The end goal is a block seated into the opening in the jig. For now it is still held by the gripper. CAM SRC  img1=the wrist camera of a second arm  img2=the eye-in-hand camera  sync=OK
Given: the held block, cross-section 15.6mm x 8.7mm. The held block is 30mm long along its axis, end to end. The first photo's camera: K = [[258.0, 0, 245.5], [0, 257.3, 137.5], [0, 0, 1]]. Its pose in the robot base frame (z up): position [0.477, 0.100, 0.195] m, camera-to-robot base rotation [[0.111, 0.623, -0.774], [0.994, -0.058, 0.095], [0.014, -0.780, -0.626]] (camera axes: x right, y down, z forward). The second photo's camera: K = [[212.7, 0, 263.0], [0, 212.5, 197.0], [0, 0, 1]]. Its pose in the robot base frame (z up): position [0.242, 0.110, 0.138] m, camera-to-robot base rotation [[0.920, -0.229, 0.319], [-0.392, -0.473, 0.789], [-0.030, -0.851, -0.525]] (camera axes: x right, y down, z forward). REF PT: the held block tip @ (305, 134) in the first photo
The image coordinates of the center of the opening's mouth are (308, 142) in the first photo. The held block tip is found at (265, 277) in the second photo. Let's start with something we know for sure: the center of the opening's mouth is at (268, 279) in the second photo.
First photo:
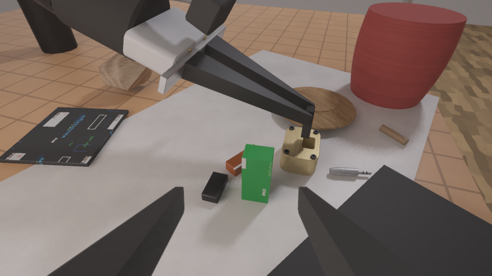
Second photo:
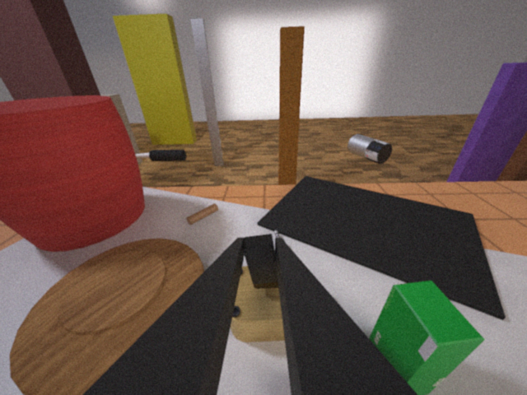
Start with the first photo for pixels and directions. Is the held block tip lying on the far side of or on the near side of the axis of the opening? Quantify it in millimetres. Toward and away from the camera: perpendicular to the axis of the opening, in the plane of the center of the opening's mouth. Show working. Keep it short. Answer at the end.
The first photo: tip at (305, 134), opening at (308, 142)
The second photo: tip at (265, 277), opening at (268, 279)
Let g be the gap along the axis, d the offset away from the first photo's camera, and s the offset to the right in the first photo
s ≈ -5.0 mm
In the first photo it looks 7.4 mm out along the axis: 0.79 g + 0.62 d + 0.01 s = 7.4
In the second photo it looks -1.7 mm across the axis (right is positive): -1.0 d + 0.01 s = -1.7
Solving: g = 8.1 mm, d = 1.6 mm
Answer: Far side, 1.6 mm
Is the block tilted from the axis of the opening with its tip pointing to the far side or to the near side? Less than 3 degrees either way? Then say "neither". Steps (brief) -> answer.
Tip at (305, 134)
30 mm back along its center line: (310, 108)
If it were straight, that would be at (310, 110)
The difference has a component of 2.0 px to the far side
At about 0.53 px/mm, that's 2.0 / 0.53 = 3.8 mm
Its tail end leans asin(3.8 / 30) = 7° that way, so its tip points to the near side
Answer: Near side
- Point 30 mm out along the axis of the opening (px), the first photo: (313, 119)
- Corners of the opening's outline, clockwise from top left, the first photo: (303, 135), (315, 138), (314, 149), (301, 147)
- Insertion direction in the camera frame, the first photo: [-0.01, 0.78, 0.63]
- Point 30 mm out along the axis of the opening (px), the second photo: (268, 244)
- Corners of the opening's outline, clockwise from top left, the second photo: (253, 271), (283, 270), (285, 287), (253, 288)
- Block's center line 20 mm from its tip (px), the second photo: (260, 254)
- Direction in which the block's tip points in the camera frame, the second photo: [0.16, 0.84, 0.53]
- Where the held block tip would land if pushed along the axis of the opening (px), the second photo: (266, 286)
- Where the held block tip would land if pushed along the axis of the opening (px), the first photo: (304, 140)
